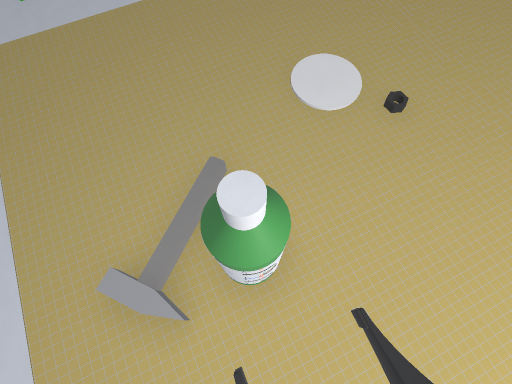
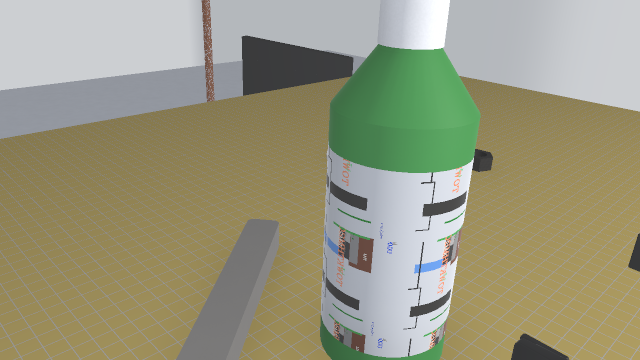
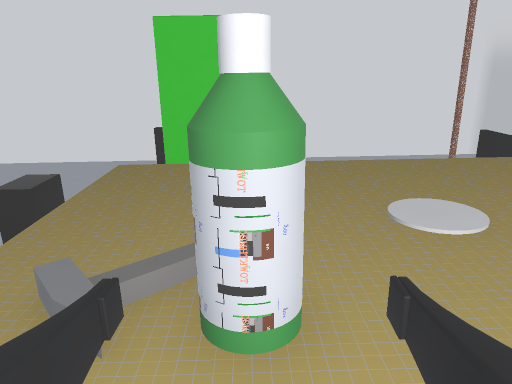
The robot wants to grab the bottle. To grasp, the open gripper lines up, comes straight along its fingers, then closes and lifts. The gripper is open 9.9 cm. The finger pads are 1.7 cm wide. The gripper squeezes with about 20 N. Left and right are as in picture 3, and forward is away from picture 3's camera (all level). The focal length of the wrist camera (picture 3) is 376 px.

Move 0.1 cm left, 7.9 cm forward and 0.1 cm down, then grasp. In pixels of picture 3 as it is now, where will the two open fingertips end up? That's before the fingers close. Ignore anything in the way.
(166, 221) and (339, 219)

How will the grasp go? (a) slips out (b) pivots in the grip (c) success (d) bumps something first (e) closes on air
c

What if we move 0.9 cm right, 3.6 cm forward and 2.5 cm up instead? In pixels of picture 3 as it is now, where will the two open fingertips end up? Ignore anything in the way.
(161, 202) and (385, 200)

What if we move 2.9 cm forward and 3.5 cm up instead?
(134, 186) and (372, 183)

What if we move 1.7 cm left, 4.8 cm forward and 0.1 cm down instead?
(120, 244) and (319, 242)

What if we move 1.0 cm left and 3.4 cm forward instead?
(125, 255) and (340, 253)
